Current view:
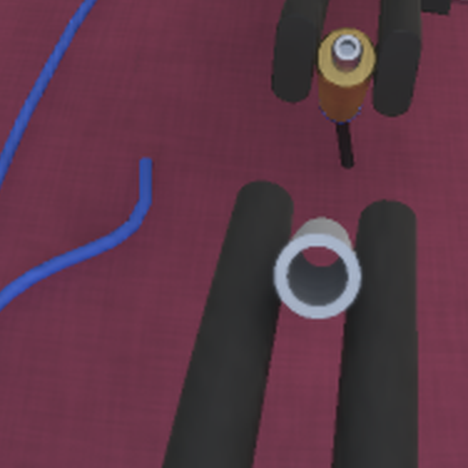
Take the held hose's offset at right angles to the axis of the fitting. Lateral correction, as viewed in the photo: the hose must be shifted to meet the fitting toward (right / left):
Right

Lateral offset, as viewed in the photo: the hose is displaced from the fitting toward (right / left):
Left

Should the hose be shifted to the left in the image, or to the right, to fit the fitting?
It should be shifted to the right.

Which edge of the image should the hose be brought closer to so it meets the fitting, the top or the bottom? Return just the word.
top

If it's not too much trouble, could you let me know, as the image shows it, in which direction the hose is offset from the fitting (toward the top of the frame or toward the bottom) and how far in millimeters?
Toward the bottom of the frame, 34.5 mm
